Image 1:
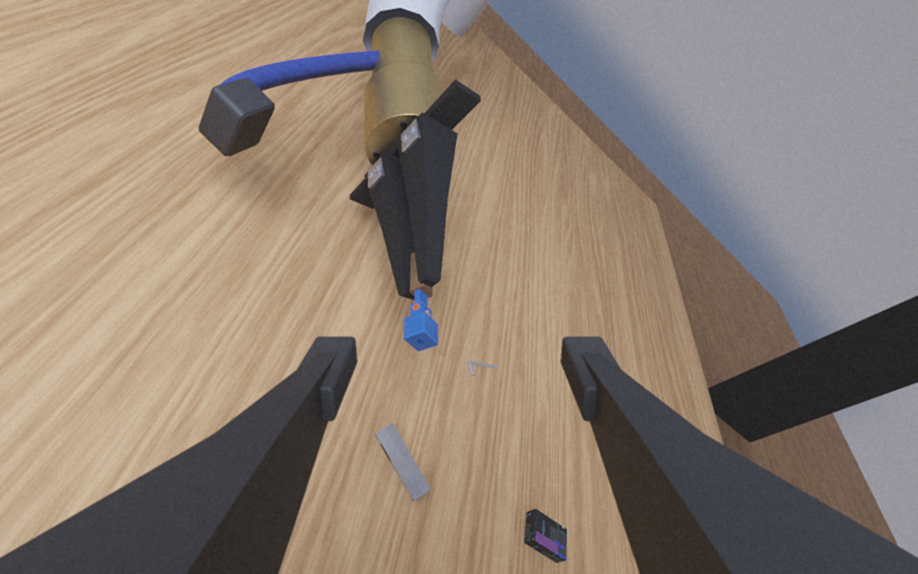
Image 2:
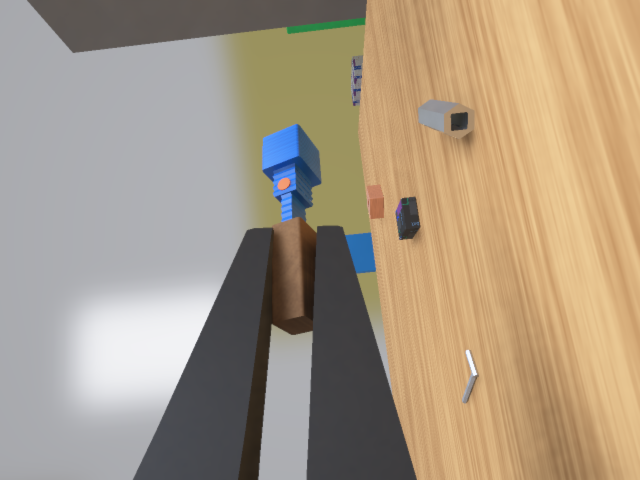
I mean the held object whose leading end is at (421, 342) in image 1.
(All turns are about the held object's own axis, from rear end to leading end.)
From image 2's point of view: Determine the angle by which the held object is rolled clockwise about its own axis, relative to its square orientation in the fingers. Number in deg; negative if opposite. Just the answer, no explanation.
-22
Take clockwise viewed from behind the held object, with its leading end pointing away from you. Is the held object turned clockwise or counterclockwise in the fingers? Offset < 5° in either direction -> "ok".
Counterclockwise
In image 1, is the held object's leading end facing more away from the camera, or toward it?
Toward
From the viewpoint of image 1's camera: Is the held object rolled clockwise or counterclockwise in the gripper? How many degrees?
Clockwise, 22°
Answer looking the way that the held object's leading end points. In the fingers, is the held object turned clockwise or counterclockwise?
Counterclockwise
